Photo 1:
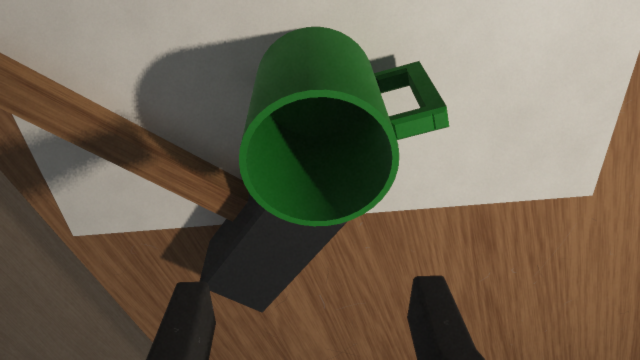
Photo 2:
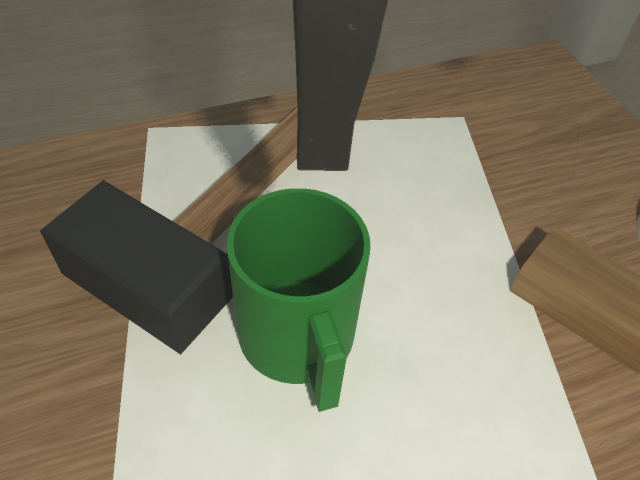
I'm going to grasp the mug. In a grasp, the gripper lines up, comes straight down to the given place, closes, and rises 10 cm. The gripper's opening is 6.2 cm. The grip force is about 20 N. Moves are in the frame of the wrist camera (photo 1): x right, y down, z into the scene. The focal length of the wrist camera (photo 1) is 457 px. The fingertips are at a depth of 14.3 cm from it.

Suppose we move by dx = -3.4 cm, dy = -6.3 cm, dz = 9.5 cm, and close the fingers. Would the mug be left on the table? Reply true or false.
false
